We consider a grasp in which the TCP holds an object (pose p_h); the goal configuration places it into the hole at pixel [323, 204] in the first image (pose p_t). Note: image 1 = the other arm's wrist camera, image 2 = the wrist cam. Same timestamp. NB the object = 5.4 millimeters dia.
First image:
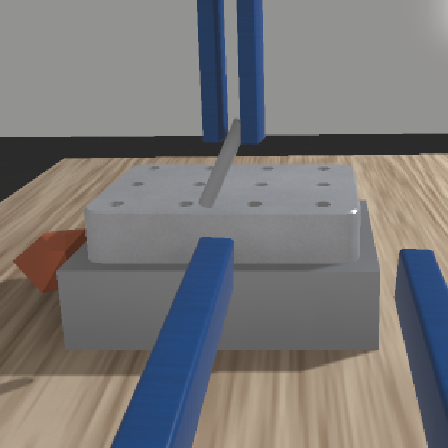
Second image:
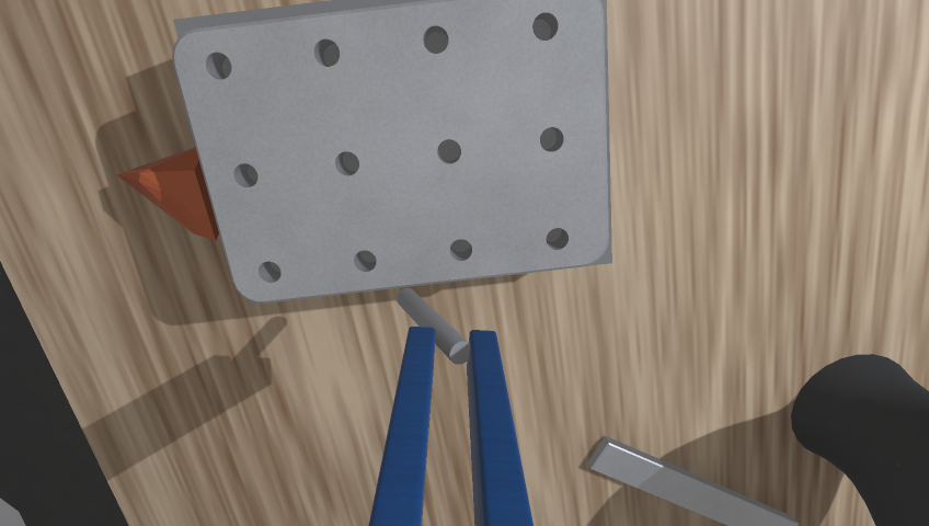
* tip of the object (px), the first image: [205, 204]
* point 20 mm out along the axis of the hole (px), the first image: [323, 153]
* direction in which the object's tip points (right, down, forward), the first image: [-0.42, 0.86, 0.27]
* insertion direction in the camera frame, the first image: [-0.01, 0.97, 0.25]
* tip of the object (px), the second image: [406, 297]
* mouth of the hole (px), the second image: [557, 239]
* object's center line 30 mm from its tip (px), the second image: [452, 343]
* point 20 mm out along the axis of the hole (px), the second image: [575, 260]
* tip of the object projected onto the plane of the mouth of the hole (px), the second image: [407, 293]
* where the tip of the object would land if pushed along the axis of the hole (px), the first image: [206, 213]
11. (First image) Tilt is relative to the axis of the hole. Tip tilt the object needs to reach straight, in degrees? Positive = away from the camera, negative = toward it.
-6°
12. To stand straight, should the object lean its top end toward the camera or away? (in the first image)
away
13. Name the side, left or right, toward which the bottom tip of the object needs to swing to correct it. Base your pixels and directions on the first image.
right
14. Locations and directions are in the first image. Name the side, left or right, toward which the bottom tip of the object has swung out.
left
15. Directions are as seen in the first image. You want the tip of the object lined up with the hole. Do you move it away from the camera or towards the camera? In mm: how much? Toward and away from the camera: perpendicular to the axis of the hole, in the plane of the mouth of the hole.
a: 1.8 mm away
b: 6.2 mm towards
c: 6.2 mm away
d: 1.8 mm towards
c
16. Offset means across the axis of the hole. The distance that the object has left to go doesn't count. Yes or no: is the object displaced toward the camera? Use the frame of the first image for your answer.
Yes
